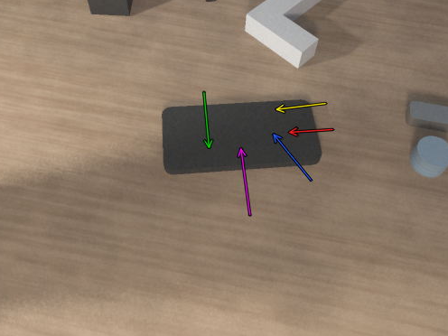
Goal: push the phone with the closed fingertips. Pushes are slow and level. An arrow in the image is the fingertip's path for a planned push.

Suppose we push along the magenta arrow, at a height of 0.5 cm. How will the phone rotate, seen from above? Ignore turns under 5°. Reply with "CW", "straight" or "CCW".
straight
